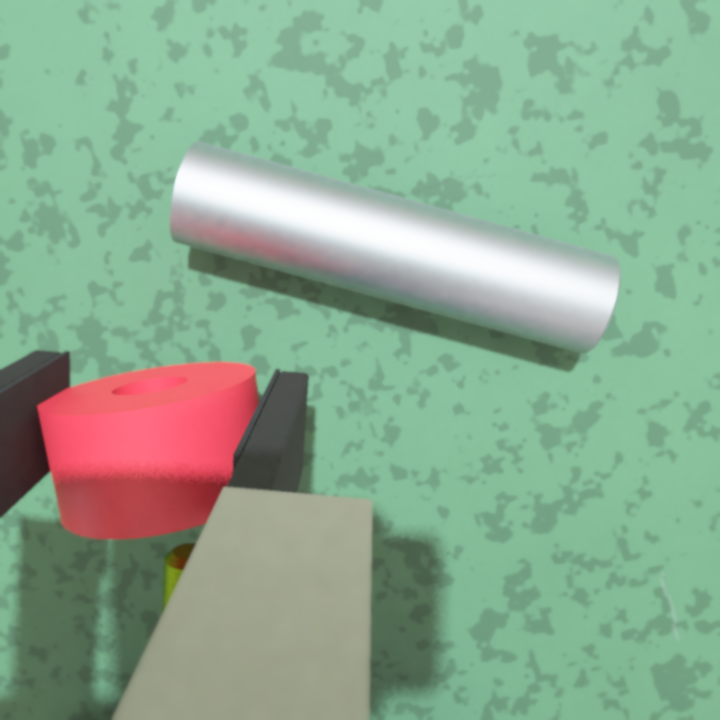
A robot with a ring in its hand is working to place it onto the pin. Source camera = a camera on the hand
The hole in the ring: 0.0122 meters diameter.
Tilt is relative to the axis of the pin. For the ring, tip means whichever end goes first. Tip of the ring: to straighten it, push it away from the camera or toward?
Away
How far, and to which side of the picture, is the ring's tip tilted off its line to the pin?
11° to the right
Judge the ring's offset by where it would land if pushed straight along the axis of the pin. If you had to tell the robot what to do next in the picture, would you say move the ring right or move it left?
I'd say move it right.
